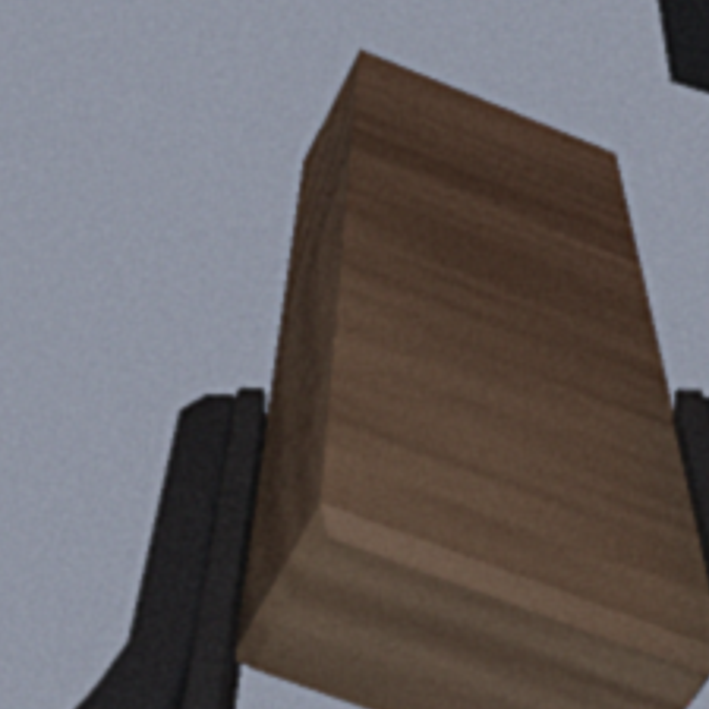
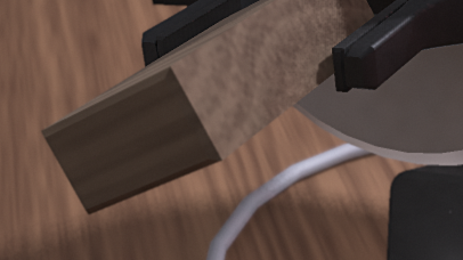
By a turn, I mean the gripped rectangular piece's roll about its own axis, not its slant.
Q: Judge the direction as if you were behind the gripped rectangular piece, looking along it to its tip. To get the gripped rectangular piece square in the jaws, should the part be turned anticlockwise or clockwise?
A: anticlockwise
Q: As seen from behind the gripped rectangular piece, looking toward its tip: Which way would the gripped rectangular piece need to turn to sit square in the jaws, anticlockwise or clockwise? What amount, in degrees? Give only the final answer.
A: 25.4° anticlockwise
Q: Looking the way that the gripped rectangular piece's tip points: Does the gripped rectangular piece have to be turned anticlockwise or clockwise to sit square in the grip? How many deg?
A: 25.4° anticlockwise
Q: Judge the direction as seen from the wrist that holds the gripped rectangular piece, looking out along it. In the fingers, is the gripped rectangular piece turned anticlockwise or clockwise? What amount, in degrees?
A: 25.4° clockwise
